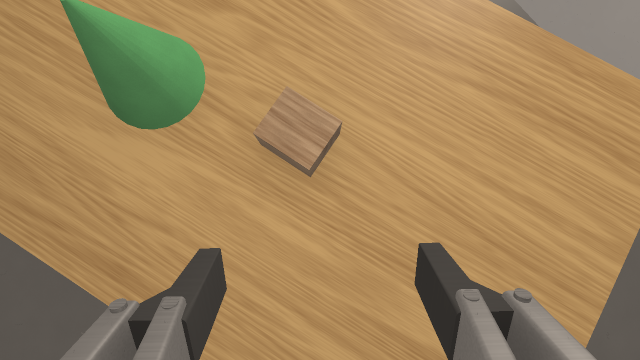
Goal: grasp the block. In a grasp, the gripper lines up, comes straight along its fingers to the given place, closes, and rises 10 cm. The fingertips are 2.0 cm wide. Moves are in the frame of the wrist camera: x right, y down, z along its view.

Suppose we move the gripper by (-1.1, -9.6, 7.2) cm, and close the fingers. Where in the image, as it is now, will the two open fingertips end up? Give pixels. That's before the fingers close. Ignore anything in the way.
(241, 82) and (364, 80)

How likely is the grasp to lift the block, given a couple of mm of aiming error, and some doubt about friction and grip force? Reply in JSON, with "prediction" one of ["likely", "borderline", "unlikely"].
{"prediction": "unlikely"}

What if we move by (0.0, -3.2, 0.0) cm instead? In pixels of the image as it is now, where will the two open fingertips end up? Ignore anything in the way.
(223, 189) and (416, 185)
